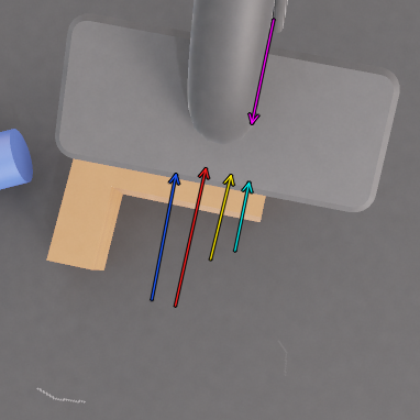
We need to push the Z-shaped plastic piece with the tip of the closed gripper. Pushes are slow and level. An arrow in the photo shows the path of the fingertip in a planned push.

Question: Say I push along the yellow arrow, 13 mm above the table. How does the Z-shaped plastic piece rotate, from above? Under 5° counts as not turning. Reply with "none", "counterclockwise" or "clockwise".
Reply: counterclockwise
